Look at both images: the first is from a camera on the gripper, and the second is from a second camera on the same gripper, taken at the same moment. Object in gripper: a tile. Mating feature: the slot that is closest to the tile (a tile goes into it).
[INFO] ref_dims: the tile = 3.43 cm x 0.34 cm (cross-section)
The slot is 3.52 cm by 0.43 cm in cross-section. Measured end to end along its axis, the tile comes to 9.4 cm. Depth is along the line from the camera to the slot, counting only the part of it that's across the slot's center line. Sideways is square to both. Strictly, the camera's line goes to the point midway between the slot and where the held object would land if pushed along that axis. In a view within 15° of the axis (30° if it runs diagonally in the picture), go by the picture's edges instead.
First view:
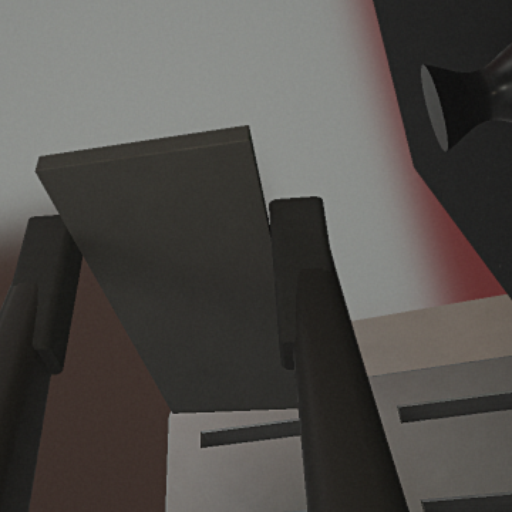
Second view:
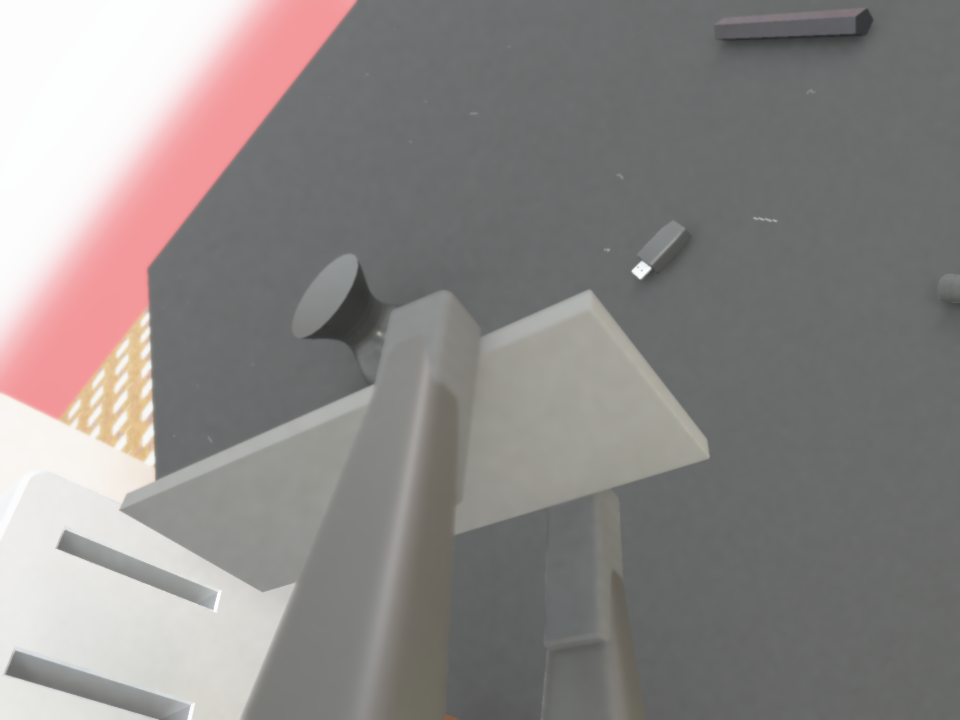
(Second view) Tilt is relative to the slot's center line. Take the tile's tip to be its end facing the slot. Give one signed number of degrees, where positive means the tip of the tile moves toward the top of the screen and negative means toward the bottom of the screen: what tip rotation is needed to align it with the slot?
-9
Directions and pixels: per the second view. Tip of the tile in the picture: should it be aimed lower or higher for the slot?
lower
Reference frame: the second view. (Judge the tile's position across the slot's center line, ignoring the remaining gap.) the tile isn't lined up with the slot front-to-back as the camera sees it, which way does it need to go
back, away from the camera
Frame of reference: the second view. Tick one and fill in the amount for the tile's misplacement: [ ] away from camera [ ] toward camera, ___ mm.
Toward camera, 3.0 mm
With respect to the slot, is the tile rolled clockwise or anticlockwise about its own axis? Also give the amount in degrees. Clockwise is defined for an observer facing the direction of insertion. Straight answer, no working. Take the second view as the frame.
clockwise, 2°
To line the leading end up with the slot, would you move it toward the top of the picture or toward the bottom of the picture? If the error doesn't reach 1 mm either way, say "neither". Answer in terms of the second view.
up
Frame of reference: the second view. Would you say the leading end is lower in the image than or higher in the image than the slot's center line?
lower
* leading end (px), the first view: (237, 404)
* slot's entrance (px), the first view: (261, 431)
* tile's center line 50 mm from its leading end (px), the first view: (197, 301)
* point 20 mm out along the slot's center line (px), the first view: (241, 396)
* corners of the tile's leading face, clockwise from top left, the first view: (173, 401), (305, 395), (306, 408), (172, 414)
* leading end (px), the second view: (197, 546)
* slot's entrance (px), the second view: (144, 571)
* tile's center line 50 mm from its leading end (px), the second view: (399, 473)
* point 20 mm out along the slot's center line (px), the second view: (199, 535)
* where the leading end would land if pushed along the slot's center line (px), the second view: (137, 585)
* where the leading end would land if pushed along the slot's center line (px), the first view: (260, 443)
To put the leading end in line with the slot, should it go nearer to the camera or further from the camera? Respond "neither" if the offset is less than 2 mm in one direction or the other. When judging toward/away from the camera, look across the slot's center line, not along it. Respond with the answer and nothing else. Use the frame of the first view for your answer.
further
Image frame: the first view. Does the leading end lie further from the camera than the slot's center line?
no
